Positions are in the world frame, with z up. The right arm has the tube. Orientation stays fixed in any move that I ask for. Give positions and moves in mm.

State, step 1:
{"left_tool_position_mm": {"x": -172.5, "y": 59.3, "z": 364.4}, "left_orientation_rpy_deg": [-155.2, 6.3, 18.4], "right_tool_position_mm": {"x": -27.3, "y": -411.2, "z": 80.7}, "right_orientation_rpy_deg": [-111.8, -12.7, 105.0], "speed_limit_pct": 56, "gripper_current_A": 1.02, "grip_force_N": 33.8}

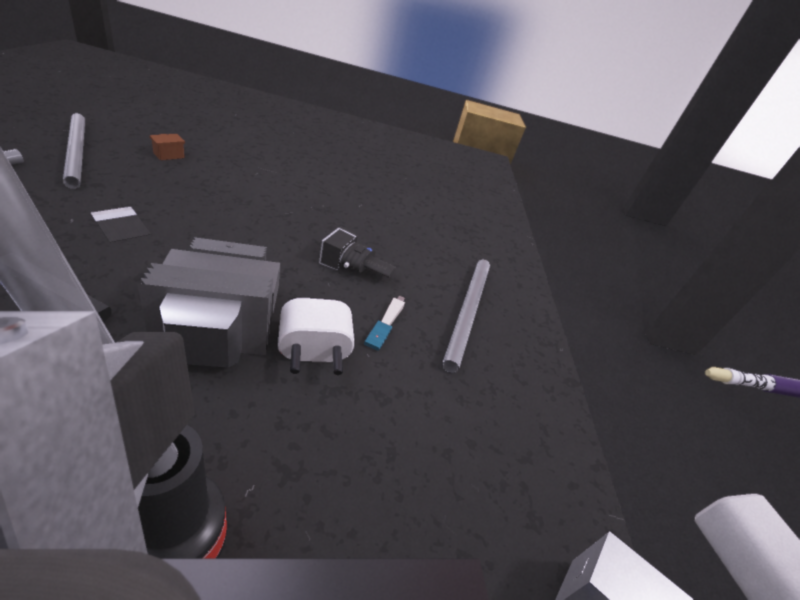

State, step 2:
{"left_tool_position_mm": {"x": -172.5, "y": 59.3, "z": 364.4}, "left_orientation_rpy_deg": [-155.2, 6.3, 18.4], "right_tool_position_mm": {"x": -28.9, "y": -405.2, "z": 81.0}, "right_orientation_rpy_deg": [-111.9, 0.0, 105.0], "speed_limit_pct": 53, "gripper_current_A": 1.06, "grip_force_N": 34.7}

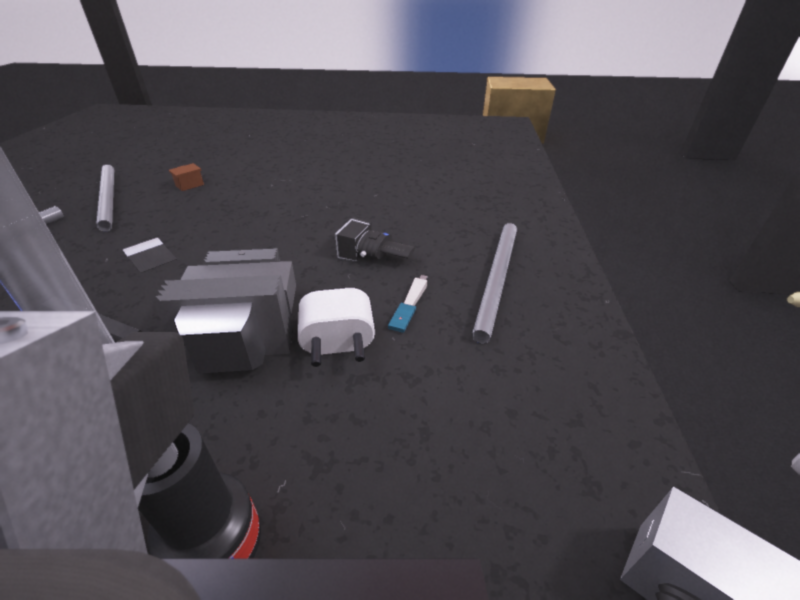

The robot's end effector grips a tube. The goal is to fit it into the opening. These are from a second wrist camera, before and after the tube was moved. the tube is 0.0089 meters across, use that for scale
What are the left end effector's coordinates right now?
{"x": -172.5, "y": 59.3, "z": 364.4}

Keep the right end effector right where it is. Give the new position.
{"x": -28.9, "y": -405.2, "z": 81.0}

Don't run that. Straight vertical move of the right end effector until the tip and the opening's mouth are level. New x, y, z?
{"x": -28.9, "y": -405.2, "z": 80.3}
